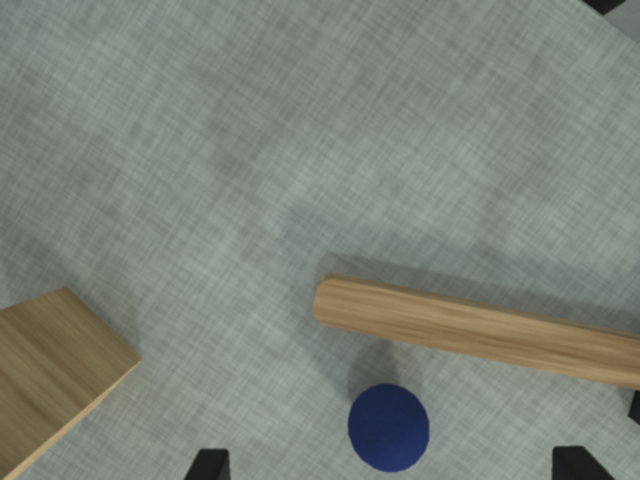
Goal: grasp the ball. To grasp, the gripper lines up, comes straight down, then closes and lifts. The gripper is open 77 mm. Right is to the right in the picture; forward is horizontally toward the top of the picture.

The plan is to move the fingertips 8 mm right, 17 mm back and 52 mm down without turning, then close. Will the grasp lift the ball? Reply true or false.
true

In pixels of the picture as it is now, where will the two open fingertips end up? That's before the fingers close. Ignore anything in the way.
(286, 423) and (499, 421)

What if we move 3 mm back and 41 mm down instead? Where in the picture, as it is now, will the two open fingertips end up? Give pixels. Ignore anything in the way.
(260, 403) and (490, 400)
